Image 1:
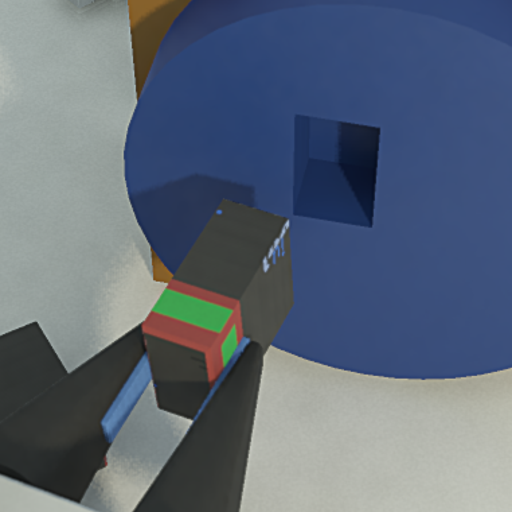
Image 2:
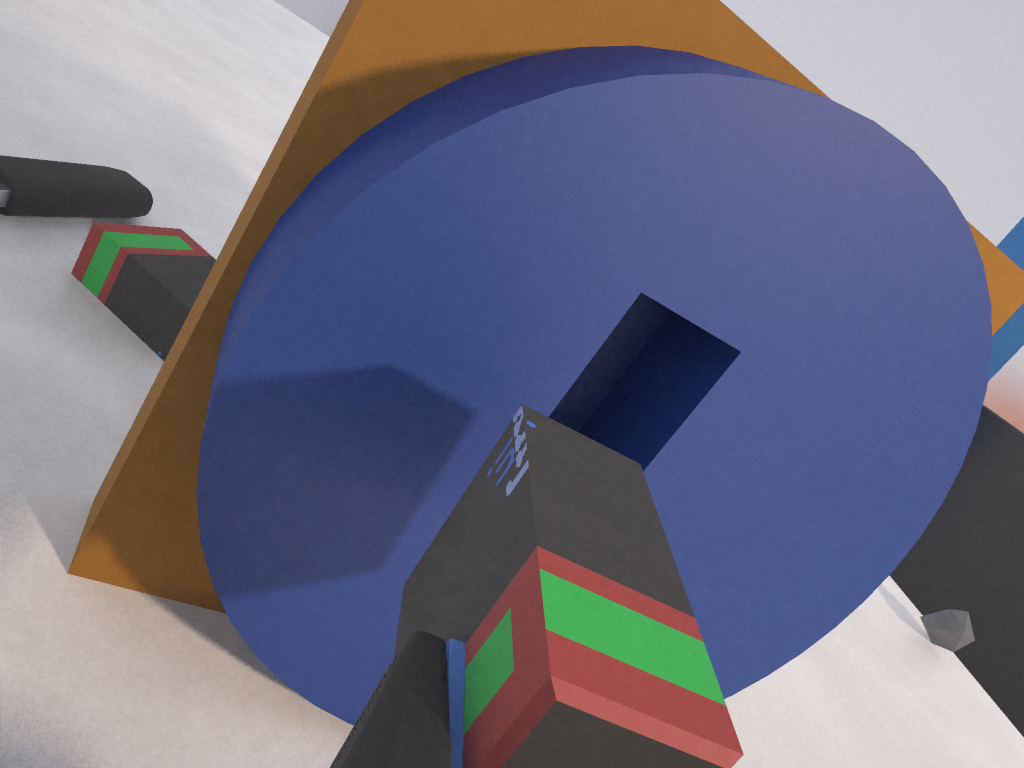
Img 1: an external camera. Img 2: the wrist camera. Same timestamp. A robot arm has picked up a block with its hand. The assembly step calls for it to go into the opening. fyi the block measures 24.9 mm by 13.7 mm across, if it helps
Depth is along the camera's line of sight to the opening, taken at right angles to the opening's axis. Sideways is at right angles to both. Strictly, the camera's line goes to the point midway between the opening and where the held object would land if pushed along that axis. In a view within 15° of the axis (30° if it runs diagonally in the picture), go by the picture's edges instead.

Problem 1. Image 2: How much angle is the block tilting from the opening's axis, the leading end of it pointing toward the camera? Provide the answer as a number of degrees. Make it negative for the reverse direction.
-9.9

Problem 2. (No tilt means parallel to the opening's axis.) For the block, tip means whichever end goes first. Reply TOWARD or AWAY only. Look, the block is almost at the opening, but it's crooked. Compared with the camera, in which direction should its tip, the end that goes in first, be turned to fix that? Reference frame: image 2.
TOWARD

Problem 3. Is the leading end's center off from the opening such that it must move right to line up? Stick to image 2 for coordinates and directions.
Yes

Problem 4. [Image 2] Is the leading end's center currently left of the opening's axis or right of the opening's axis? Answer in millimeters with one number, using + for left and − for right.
15.8

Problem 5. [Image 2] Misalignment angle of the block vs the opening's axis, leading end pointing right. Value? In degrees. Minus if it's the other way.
7.7

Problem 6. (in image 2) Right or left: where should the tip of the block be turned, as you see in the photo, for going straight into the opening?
left

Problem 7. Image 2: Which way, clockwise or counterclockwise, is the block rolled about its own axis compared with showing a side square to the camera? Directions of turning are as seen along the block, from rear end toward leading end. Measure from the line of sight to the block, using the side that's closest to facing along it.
Clockwise

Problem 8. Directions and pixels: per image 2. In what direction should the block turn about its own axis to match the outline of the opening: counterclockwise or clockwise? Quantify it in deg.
3.0° clockwise

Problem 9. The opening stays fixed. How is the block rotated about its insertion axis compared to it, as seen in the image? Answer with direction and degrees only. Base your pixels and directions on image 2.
counterclockwise 3.0 degrees
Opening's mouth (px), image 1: (334, 173)
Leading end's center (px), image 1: (261, 249)
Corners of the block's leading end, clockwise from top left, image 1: (229, 200), (286, 217), (291, 297), (237, 279)
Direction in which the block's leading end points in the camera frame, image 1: [0.38, -0.73, 0.56]
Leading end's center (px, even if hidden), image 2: (517, 521)
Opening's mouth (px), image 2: (622, 414)
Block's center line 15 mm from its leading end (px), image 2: (524, 624)
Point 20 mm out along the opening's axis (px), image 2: (691, 523)
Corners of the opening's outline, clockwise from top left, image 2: (641, 292), (741, 351), (606, 516), (504, 475)
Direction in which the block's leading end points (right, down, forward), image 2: [-0.04, -0.43, 0.90]
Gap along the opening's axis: 13.0 mm
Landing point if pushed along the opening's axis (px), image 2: (492, 449)
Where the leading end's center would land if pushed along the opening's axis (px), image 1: (275, 202)

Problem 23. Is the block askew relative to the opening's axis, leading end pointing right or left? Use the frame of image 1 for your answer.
Right

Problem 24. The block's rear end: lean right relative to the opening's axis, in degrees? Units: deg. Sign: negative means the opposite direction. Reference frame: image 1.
-12.1
